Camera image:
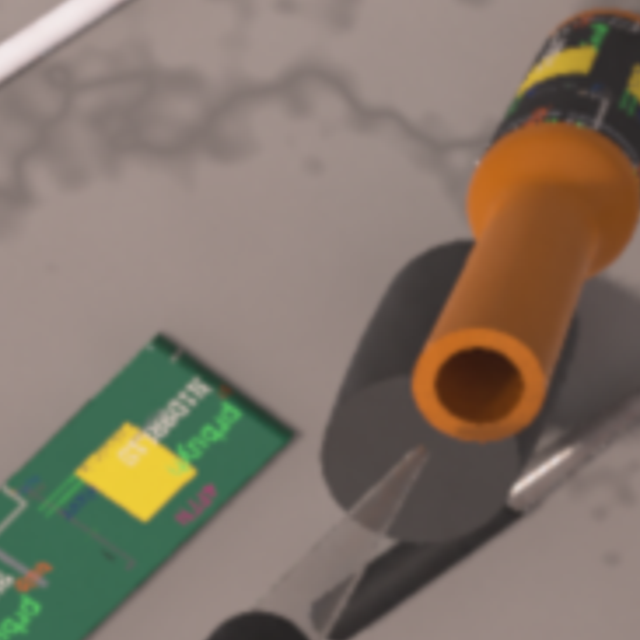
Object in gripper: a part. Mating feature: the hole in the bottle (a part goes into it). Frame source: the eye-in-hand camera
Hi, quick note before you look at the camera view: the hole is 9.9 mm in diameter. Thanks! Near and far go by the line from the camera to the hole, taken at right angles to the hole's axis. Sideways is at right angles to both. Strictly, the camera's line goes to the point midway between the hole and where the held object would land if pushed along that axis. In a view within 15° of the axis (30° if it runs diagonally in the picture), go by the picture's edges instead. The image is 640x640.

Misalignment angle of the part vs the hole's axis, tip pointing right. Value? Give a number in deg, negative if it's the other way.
6
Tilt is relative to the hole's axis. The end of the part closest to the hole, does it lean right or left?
It leans right.
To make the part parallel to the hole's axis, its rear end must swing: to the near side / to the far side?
far side
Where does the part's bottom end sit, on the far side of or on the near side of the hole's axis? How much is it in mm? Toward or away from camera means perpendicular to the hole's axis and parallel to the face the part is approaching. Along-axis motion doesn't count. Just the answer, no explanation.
far side, 7 mm
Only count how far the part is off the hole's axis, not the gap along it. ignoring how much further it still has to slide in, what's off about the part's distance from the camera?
it's too far
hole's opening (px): (479, 385)
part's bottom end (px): (421, 452)
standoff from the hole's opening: 6 mm
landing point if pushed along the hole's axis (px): (433, 426)
